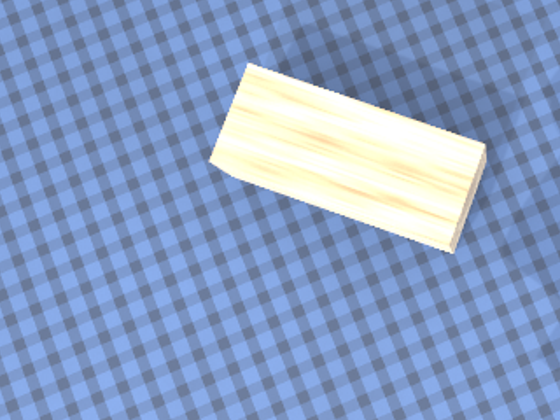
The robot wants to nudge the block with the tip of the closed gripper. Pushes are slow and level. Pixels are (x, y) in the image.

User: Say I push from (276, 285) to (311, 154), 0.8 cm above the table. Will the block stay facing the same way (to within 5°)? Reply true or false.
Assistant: false

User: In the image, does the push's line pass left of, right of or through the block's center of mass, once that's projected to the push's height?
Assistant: Left of it

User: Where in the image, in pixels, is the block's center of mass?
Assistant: (353, 161)

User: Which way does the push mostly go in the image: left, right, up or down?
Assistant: up
